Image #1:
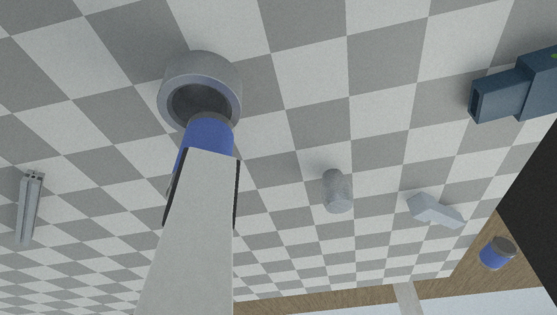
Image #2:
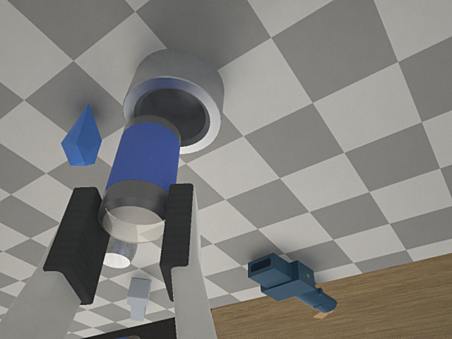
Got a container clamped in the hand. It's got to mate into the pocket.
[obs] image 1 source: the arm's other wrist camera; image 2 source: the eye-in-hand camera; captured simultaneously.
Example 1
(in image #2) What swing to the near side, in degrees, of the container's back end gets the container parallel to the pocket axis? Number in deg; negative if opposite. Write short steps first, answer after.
Leading end at (152, 135)
30 mm back along its center line: (142, 186)
If it were straight, that would be at (137, 189)
The difference has a component of 4.0 px to the near side
At about 1.67 px/mm, that's 4.0 / 1.67 = 2.4 mm
Its back end leans asin(2.4 / 30) = 5° that way, so its leading end points to the far side
Final answer: -5

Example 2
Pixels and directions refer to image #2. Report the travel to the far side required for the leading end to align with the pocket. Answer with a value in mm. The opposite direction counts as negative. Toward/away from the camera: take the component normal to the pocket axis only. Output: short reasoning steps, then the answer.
Image #2: leading end at (152, 135), pocket at (172, 119)
Image #1: leading end at (211, 128), pocket at (199, 109)
Let g be the gap along the axis, d the offset away from image #2's camera, and s the offset to the right in image #2
s ≈ -6.1 mm
In image #2 it looks 8.5 mm out along the axis: 0.65 g + 0.76 d + 0.02 s = 8.5
In image #1 it looks 7.4 mm across the axis (right is positive): 0.92 d + 0.38 s = 7.4
Solving: g = 0.9 mm, d = 10.6 mm
Final answer: -10.6

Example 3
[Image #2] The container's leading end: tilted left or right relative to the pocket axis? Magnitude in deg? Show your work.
Leading end at (152, 135)
30 mm back along its center line: (142, 186)
If it were straight, that would be at (137, 189)
The difference has a component of 4.0 px right
At about 2.8 px/mm, that's 4.0 / 2.8 = 1.4 mm
Its back end leans asin(1.4 / 30) = 3° that way, so its leading end points left
Final answer: left, 3°

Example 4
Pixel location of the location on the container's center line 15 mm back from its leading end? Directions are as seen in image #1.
(207, 147)

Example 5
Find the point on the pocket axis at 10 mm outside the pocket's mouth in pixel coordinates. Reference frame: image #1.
(197, 123)

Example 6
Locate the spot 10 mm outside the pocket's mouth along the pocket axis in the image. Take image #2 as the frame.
(168, 135)

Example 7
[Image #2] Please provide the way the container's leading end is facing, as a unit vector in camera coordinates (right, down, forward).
[-0.02, -0.69, 0.72]

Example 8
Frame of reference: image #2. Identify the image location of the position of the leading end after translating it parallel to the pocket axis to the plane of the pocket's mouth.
(153, 133)

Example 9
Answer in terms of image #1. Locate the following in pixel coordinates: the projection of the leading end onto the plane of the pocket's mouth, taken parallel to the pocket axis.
(211, 126)
